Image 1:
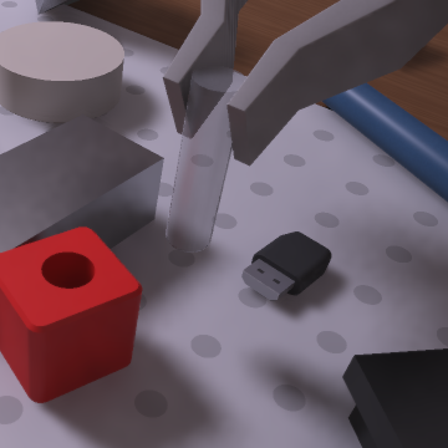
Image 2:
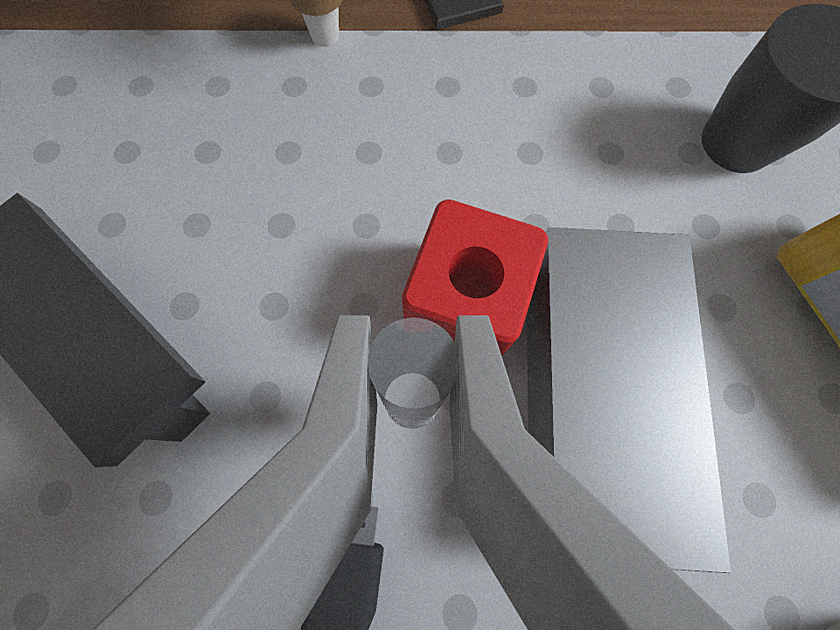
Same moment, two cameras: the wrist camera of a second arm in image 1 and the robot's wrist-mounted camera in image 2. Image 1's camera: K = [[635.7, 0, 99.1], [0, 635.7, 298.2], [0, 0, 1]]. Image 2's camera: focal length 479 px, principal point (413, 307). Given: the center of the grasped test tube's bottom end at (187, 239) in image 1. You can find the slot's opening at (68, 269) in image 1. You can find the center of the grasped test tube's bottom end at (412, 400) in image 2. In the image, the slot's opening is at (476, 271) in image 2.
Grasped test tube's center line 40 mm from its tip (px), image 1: (214, 105)
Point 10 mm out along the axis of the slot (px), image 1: (69, 239)
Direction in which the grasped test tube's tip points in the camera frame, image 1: [-0.05, 0.70, 0.71]
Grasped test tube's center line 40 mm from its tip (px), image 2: (413, 370)
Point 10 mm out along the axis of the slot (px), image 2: (481, 255)
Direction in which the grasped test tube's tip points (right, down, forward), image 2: [-0.01, 0.30, 0.95]
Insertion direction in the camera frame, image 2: [0.00, 0.30, 0.96]
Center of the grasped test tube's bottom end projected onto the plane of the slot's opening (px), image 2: (412, 401)
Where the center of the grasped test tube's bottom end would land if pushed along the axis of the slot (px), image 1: (187, 239)
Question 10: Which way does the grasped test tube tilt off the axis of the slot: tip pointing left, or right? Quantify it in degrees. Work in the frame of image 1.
Right, 0.4°
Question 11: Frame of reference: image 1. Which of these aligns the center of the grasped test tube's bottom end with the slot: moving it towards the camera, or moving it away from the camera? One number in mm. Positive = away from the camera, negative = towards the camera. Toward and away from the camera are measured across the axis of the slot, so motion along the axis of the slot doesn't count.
-18
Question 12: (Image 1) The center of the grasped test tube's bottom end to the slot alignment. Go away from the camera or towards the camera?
Towards
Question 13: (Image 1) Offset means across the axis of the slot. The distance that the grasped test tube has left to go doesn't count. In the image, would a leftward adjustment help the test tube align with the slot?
Yes
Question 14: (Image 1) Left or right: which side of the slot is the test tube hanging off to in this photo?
right
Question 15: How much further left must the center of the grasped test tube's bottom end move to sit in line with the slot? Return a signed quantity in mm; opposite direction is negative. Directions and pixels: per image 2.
-16
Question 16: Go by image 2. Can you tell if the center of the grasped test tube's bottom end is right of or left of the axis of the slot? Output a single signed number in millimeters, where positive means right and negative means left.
-16
